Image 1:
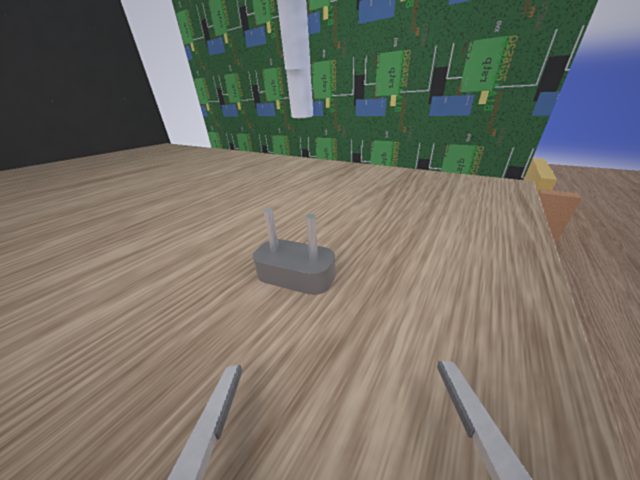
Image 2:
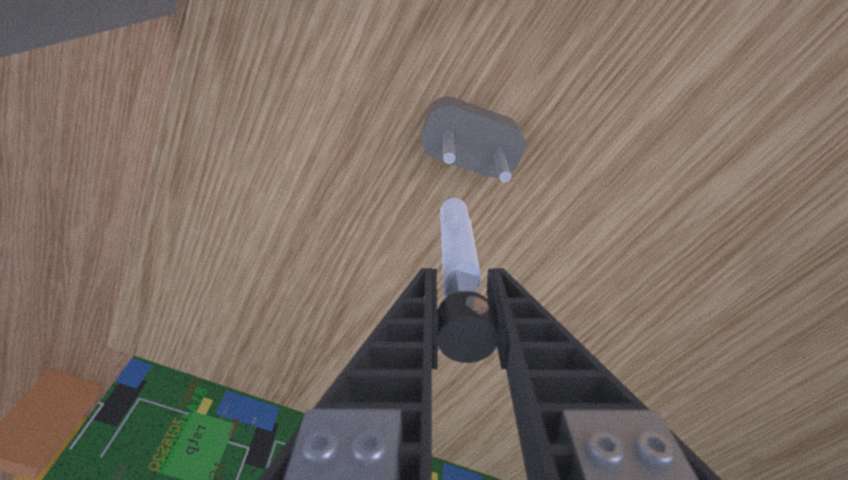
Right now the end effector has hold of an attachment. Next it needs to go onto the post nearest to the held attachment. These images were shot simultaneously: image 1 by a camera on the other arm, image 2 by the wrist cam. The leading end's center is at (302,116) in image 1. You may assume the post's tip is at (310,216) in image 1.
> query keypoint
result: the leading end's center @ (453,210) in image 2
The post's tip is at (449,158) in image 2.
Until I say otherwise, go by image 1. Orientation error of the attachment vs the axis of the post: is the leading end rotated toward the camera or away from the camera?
Away

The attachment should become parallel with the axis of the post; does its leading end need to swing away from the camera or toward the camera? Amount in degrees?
6° toward

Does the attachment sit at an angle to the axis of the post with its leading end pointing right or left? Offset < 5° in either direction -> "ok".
ok

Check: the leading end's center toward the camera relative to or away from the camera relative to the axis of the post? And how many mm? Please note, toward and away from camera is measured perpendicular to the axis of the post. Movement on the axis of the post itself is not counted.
2.2 mm toward

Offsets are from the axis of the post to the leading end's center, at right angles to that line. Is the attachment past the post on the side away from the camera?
No
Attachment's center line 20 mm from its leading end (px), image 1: (298,67)
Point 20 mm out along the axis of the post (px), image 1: (308,185)
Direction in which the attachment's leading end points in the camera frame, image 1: [0.06, 0.79, 0.61]
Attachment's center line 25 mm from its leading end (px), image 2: (456,239)
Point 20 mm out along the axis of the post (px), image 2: (450,175)
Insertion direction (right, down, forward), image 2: [0.02, -0.57, 0.82]
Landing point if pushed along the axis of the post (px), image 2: (449,154)
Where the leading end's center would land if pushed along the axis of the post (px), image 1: (310,217)

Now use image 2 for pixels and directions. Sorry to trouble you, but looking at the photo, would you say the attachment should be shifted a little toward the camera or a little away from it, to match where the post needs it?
away

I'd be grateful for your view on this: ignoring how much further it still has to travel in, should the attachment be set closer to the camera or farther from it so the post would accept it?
farther
